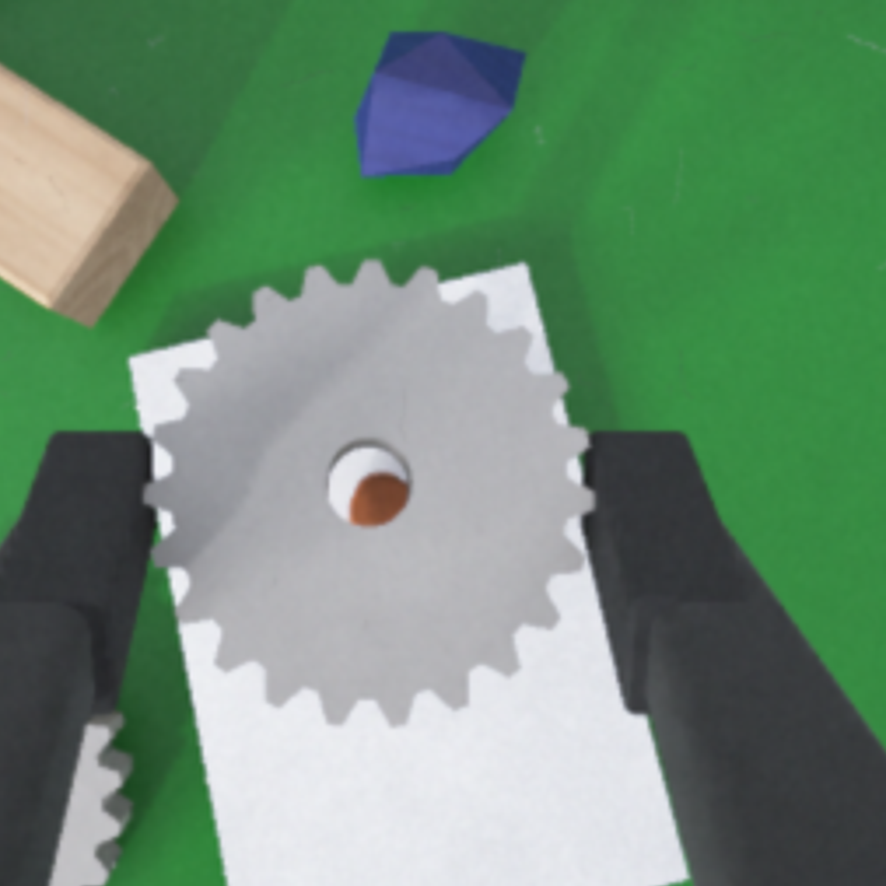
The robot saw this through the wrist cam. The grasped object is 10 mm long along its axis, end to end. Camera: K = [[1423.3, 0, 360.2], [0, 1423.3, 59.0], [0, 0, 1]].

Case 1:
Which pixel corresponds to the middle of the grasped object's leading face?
(368, 489)

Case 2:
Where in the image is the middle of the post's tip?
(384, 512)

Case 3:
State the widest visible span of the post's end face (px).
67 px

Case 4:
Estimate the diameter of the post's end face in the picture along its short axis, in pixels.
63 px

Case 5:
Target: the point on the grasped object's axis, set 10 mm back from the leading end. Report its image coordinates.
(369, 482)

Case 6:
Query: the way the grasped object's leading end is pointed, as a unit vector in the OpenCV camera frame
[0.00, 0.35, 0.94]

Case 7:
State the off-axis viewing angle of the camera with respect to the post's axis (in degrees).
2°

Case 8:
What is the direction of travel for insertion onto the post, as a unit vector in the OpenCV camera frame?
[0.00, 0.27, 0.96]

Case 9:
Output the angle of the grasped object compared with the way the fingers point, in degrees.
38°

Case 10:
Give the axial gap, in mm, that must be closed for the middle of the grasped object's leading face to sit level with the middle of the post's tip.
Unclear from nearly end-on: probably 0 to 16 mm. A side view would help.

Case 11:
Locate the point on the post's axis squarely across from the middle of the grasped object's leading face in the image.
(385, 516)

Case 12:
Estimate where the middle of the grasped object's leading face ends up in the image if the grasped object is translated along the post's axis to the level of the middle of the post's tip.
(368, 487)

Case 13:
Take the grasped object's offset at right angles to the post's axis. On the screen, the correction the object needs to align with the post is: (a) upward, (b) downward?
(b) downward

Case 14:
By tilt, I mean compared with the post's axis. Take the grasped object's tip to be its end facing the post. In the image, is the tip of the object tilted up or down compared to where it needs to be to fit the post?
down

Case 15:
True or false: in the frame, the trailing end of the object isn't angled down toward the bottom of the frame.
True

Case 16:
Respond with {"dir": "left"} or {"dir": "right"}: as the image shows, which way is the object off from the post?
{"dir": "left"}

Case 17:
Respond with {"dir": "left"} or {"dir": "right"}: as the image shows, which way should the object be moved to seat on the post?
{"dir": "right"}
